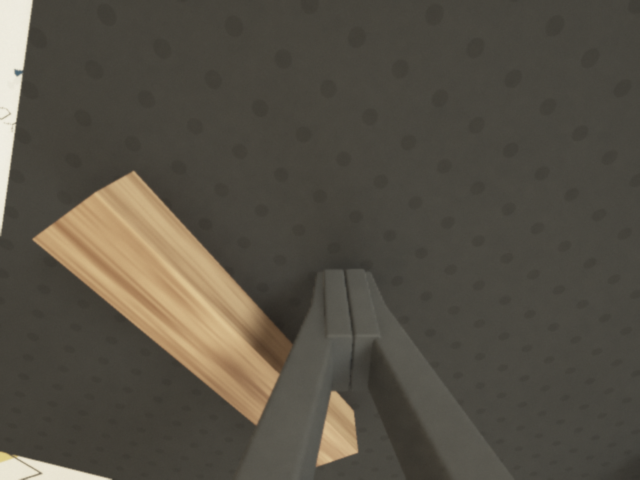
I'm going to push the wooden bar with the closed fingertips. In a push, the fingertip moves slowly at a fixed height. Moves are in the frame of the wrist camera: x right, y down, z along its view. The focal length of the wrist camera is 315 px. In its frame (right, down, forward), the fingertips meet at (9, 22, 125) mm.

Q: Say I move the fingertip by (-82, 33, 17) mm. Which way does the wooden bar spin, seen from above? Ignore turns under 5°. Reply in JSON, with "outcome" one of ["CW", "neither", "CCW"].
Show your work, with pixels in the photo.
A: The push goes from (342, 294) to (156, 360).
In the photo, it goes mostly left.
The center of mass is at (238, 349). Projected to the push's height, it's at (239, 345).
The push's line passes above the center of mass.
Pushing left, above the center of mass, turns it counterclockwise.
Answer: {"outcome": "CCW"}

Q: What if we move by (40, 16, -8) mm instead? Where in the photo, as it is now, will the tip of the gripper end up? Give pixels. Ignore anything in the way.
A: (451, 341)

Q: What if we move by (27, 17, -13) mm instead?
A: (420, 347)
